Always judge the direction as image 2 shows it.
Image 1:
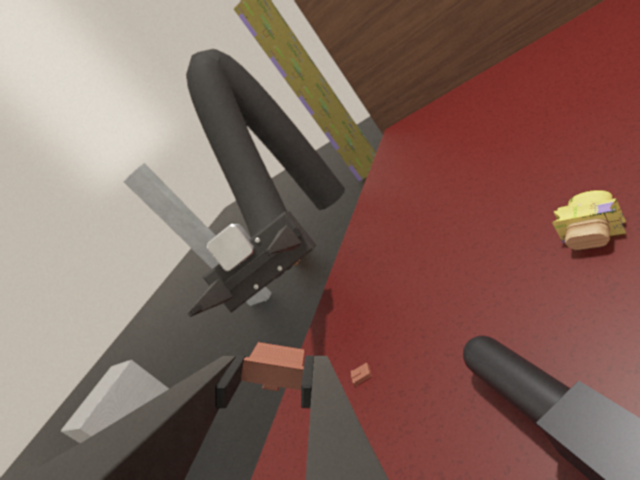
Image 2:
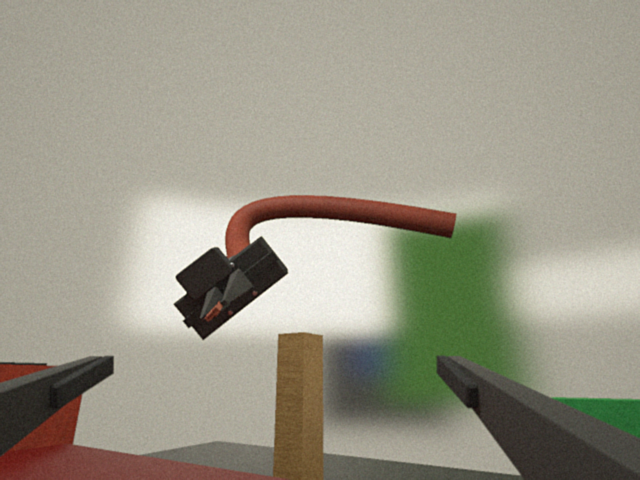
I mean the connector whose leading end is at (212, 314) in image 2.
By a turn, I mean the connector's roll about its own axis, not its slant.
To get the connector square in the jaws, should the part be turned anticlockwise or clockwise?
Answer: Clockwise
